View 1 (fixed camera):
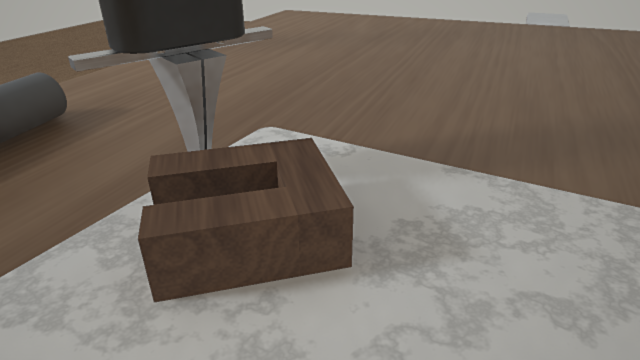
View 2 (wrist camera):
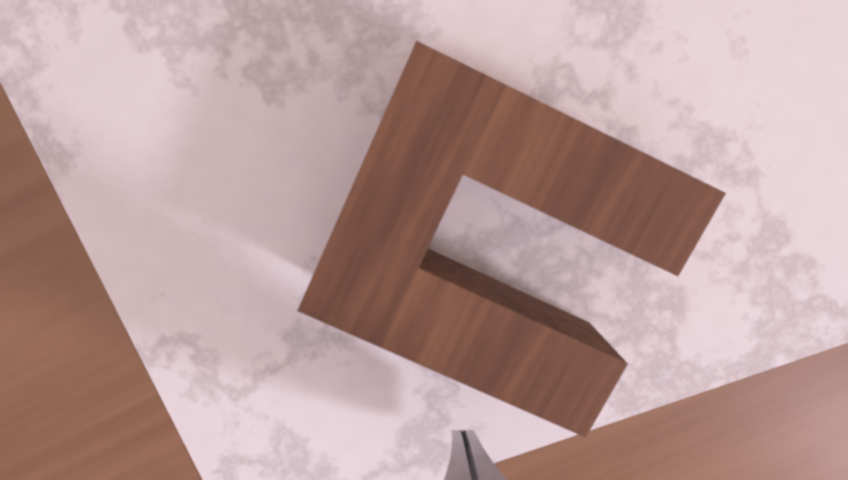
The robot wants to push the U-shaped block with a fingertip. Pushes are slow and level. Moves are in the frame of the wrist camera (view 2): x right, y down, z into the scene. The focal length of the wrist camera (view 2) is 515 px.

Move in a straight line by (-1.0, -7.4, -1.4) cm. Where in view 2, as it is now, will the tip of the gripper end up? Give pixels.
(432, 223)

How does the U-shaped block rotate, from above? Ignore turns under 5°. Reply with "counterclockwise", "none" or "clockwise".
clockwise
